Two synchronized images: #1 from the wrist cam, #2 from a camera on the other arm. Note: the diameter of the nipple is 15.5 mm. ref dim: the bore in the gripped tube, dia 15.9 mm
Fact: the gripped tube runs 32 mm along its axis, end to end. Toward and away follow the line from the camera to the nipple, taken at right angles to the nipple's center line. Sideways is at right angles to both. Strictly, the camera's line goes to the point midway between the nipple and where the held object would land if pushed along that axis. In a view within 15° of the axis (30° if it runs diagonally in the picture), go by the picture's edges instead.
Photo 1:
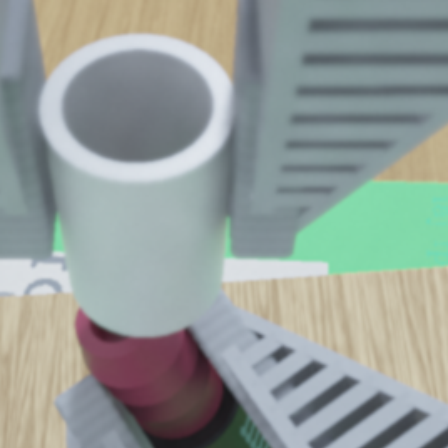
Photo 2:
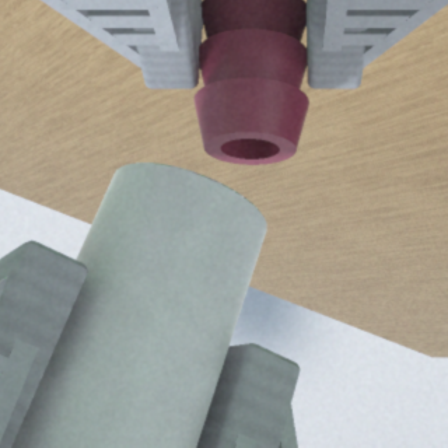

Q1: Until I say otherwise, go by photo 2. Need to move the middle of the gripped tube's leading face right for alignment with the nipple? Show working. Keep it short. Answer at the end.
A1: Leading end at [190, 202], nipple at [250, 149]
Gap along the axis ≈ 7.7 mm
Pushed straight on, it lands at [194, 144]
Its miss has a component of 55.6 px left
Scale that way ≈ 7.74 px/mm
Offset = 55.6 / 7.74 = 7.2 mm
=> yes

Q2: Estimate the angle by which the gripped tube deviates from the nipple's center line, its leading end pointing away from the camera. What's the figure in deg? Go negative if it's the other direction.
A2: 5

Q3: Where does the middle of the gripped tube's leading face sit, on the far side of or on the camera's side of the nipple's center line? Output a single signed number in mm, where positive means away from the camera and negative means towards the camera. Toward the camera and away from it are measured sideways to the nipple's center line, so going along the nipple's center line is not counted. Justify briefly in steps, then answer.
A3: Photo 2: leading end at [190, 202], nipple at [250, 149]
Photo 1: leading end at [146, 269], nipple at [115, 317]
Let g be the gap along the axis, d the offset away from photo 2's camera, and s the offset to the right in photo 2
s ≈ -7.2 mm
In photo 2 it looks 6.7 mm out along the axis: 0.94 g + 0.35 d + 0.01 s = 6.7
In photo 1 it looks 2.3 mm out along the axis: 0.54 g + 0.83 d + 0.14 s = 2.3
Solving: g = 7.5 mm, d = -0.9 mm
=> -0.9

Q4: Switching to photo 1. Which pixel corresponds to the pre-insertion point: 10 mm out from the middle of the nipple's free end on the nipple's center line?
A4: [89, 284]

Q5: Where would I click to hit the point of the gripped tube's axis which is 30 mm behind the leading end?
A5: [138, 117]

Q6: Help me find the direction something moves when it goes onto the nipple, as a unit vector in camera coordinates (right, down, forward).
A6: [0.29, 0.50, 0.82]

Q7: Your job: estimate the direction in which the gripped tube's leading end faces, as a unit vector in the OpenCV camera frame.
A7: [0.00, 0.57, 0.82]

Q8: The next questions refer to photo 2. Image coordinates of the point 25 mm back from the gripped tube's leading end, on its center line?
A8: [111, 409]

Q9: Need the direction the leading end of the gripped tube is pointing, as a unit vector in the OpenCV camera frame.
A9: [0.29, -0.80, 0.53]

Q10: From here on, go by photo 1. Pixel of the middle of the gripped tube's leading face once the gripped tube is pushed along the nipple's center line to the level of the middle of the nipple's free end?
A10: [164, 295]
